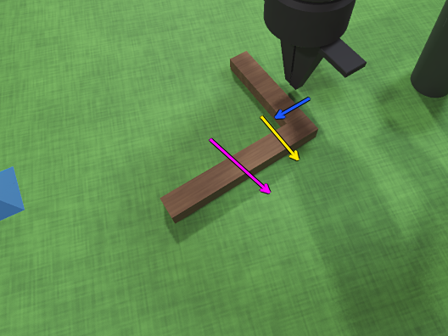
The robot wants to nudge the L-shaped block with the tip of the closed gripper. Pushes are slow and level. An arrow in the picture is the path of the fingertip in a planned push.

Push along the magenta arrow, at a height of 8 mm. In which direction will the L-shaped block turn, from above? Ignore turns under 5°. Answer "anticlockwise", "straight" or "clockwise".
anticlockwise
